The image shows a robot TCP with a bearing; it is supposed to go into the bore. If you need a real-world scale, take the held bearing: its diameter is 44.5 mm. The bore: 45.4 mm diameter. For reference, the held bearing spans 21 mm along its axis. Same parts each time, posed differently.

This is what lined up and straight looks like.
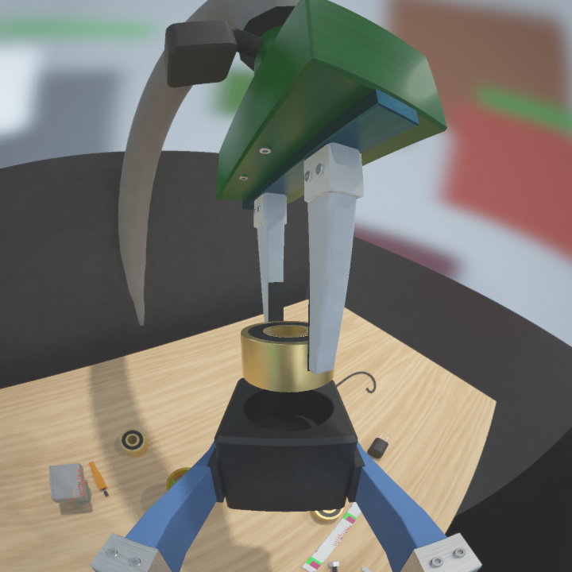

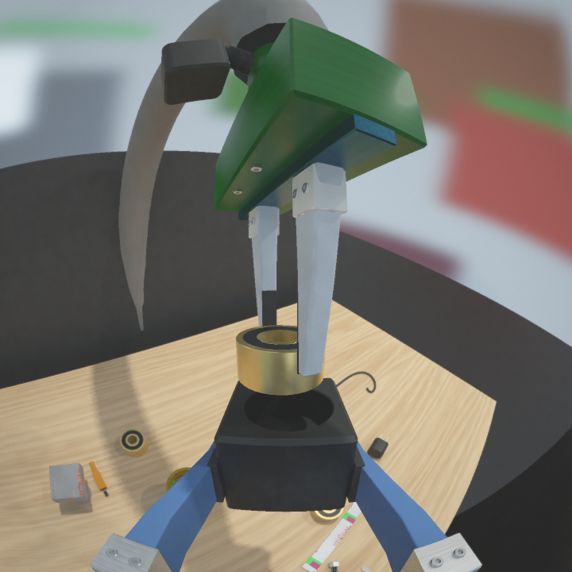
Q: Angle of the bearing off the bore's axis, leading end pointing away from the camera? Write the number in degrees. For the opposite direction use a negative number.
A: +2.1
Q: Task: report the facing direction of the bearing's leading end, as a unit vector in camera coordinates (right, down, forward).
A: [-0.01, 0.99, 0.11]
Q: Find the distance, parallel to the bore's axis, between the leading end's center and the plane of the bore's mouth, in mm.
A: 14.6 mm

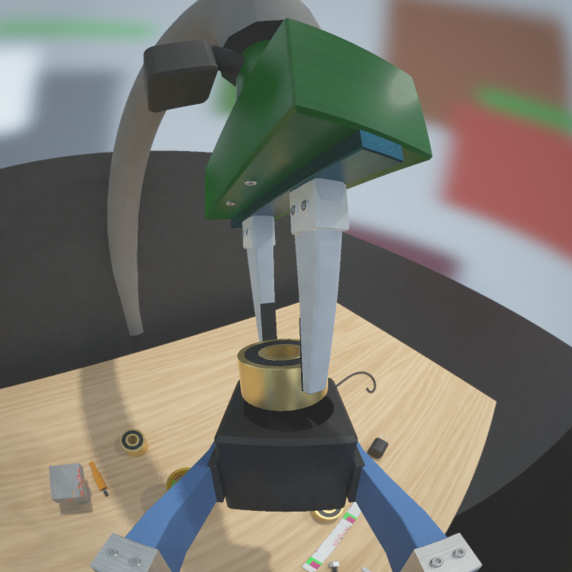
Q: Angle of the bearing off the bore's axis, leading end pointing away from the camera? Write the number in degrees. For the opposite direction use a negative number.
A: +0.7
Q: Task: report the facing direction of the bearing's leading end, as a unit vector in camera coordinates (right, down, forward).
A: [0.05, 1.00, 0.08]
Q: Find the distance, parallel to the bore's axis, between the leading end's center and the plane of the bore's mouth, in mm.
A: 7.6 mm

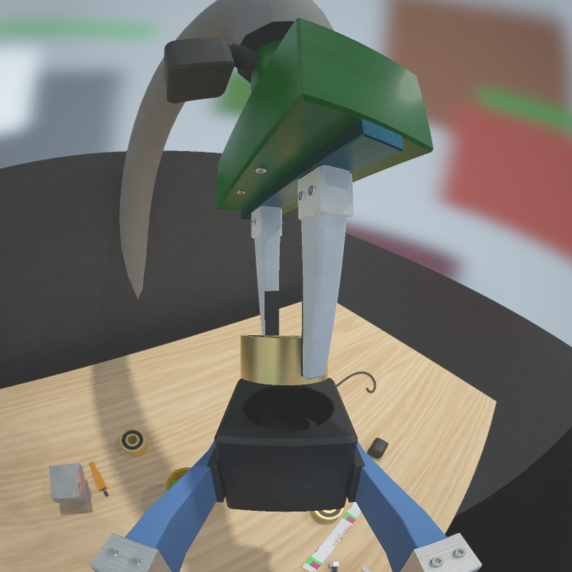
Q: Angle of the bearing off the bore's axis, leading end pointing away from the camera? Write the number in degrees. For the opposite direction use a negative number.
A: -14.0
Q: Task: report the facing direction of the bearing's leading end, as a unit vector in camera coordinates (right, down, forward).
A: [-0.01, 0.99, -0.17]
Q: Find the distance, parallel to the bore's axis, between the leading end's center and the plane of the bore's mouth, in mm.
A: 14.4 mm

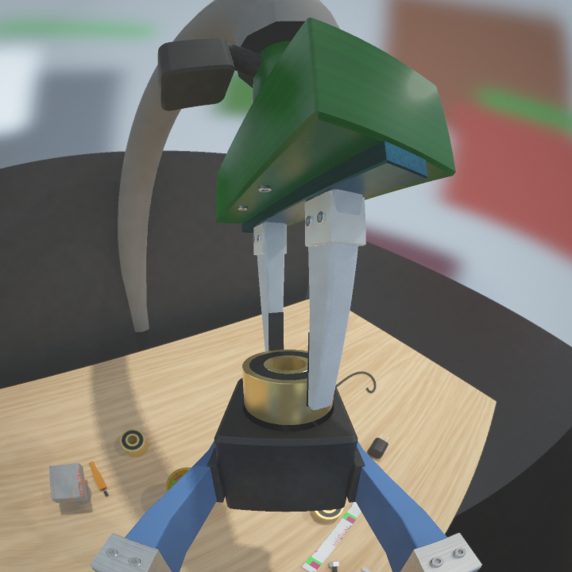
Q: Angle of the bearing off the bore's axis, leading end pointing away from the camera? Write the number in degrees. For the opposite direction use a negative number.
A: 0.0
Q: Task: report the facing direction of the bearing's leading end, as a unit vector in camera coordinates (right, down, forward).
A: [0.00, 1.00, 0.07]
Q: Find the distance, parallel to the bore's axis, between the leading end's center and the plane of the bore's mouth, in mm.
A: 2.7 mm

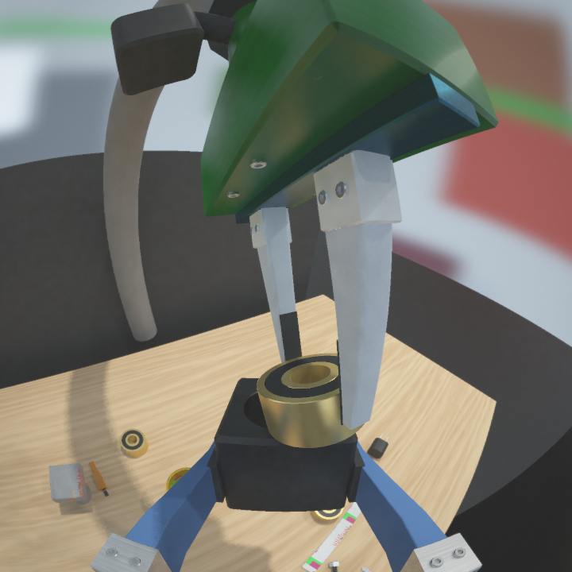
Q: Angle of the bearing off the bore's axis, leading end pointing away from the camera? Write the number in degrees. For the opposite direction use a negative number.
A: +1.3
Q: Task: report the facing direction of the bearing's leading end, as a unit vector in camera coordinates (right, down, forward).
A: [0.19, 0.98, 0.08]
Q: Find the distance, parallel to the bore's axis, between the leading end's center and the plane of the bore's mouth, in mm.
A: 6.2 mm
